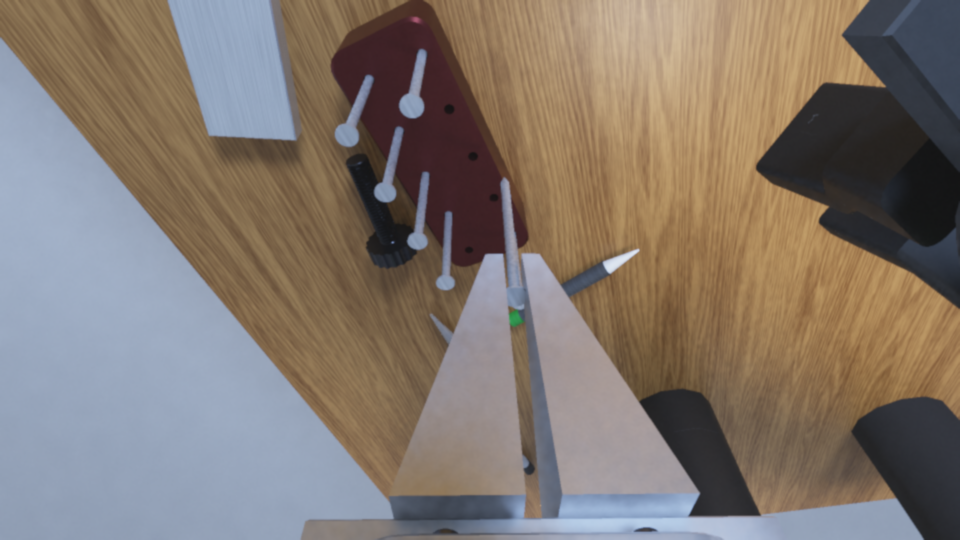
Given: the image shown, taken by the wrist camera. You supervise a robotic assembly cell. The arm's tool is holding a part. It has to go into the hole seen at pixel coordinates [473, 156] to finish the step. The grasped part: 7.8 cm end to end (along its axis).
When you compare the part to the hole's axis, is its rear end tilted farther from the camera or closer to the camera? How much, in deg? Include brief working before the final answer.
If it were straight, the part would be seen about 31° from end-on
It's seen about 28° from end-on
Its rear end leans 31 - 28 = 3° closer to the camera, so its tip points farther from the camera
So: Closer, 3°
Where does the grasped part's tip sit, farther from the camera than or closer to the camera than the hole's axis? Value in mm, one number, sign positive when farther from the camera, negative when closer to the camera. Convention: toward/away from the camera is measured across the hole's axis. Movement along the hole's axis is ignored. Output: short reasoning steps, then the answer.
Tip at (504, 177), hole at (473, 156)
Gap along the axis ≈ 21.3 mm
Pushed straight in, it lands at (501, 154)
Its miss has a component of 0.1 px closer to the camera
Scale that way ≈ 1.94 px/mm
Offset = 0.1 / 1.94 = 0.1 mm
So: -0.1
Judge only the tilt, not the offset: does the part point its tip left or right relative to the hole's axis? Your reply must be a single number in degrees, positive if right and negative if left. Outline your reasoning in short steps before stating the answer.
Tip at (504, 177)
50 mm back along its center line: (510, 244)
If it were straight, that would be at (512, 250)
The difference has a component of 1.9 px left
At about 2.81 px/mm, that's 1.9 / 2.81 = 0.7 mm
Its rear end leans asin(0.7 / 50) = 1° that way, so its tip points right
So: +1
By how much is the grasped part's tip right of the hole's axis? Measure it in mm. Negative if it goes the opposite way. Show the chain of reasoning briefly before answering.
Tip at (504, 177), hole at (473, 156)
Gap along the axis ≈ 21.3 mm
Pushed straight in, it lands at (501, 154)
Its miss has a component of 28.7 px right
Scale that way ≈ 2.14 px/mm
Offset = 28.7 / 2.14 = 13.4 mm
So: +13.4
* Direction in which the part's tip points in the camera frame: [-0.01, -0.61, 0.79]
